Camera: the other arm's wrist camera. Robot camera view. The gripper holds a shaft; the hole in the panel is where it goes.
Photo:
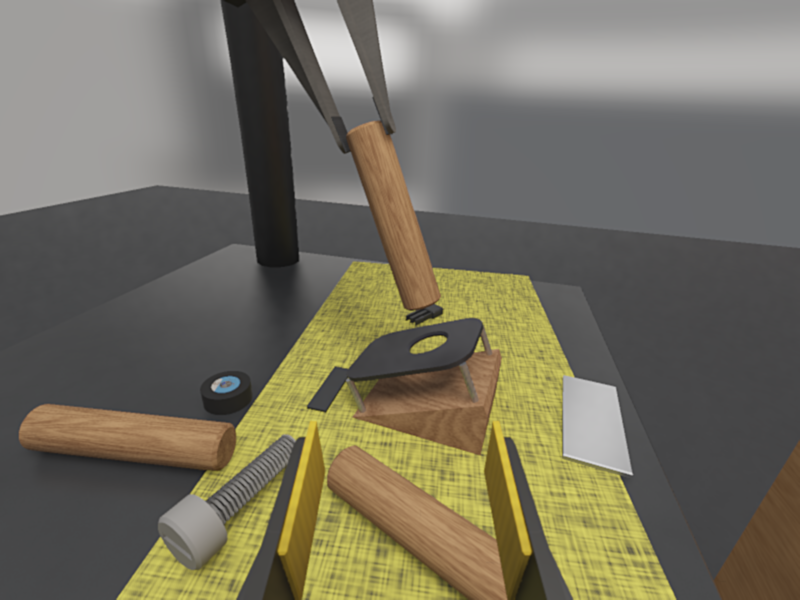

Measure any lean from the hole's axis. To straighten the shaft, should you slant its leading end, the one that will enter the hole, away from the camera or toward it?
away
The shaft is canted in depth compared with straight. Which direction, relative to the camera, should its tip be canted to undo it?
Away from the camera
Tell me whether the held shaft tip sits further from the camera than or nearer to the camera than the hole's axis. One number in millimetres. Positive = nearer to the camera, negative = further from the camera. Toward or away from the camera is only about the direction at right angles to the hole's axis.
2.2
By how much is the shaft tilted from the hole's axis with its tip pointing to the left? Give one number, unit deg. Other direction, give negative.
2
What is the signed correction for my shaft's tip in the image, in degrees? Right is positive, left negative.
2°
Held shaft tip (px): [423, 304]
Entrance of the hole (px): [427, 341]
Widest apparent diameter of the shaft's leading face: 33 px
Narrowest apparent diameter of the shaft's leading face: 8 px
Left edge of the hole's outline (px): [408, 348]
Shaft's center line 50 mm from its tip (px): [400, 236]
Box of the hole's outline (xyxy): [408, 332, 445, 351]
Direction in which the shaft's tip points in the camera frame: [0.31, 0.93, 0.22]
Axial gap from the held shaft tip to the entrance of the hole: 28.7 mm
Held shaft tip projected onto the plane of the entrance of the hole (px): [436, 339]
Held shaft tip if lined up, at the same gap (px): [414, 306]
